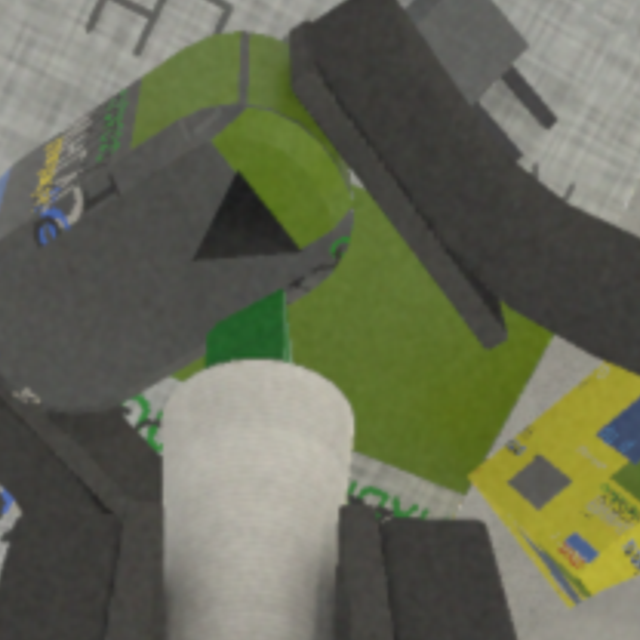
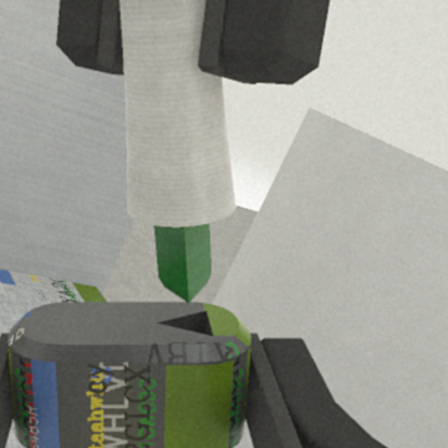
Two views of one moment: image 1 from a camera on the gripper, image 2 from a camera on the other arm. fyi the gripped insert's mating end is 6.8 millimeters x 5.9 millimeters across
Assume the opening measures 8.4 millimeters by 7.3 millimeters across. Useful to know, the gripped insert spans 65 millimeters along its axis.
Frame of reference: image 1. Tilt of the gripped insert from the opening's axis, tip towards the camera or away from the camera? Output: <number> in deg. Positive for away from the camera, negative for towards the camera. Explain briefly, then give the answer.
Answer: Tip at (262, 319)
20 mm back along its center line: (253, 520)
If it were straight, that would be at (260, 486)
The difference has a component of 36.5 px away from the camera
At about 12.65 px/mm, that's 36.5 / 12.65 = 2.9 mm
Its back end leans asin(2.9 / 20) = 8° that way, so its tip points towards the camera
Final answer: -8

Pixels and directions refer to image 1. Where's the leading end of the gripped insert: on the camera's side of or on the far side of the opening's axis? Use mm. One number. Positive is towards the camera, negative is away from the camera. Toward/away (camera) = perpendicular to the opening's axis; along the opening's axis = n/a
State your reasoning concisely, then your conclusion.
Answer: Image 1: tip at (262, 319), opening at (244, 228)
Image 2: tip at (186, 291), opening at (192, 322)
Let g be the gap along the axis, d the offset away from image 1's camera, and s the offset to the right in image 1
s ≈ 1.4 mm
In image 1 it looks 6.5 mm out along the axis: 0.47 g + 0.88 d - 0.01 s = 6.5
In image 2 it looks 3.9 mm out along the axis: 0.91 g - 0.36 d - 0.21 s = 3.9
Solving: g = 6.2 mm, d = 4.1 mm
Final answer: -4.1

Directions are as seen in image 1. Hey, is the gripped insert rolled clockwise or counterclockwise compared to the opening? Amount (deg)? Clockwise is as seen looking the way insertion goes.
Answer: Clockwise, 30 degrees

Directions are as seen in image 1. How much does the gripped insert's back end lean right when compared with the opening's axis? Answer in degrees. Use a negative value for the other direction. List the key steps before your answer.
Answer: Tip at (262, 319)
20 mm back along its center line: (253, 520)
If it were straight, that would be at (260, 486)
The difference has a component of 5.5 px left
At about 15.95 px/mm, that's 5.5 / 15.95 = 0.3 mm
Its back end leans asin(0.3 / 20) = 1° that way, so its tip points right
Final answer: -1
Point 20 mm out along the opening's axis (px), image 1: (239, 376)
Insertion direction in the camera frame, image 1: [0.02, -0.57, 0.82]
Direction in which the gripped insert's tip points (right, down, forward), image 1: [0.04, -0.68, 0.73]
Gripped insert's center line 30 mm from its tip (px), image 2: (170, 37)
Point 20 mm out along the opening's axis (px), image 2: (197, 175)
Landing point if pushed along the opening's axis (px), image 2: (185, 336)
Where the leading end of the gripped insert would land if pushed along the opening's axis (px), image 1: (262, 276)

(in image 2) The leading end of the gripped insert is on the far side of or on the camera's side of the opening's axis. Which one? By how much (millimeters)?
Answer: Camera's side, 4.2 mm

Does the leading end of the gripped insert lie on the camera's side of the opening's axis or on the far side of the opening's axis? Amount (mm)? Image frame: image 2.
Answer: Camera's side, 4.2 mm
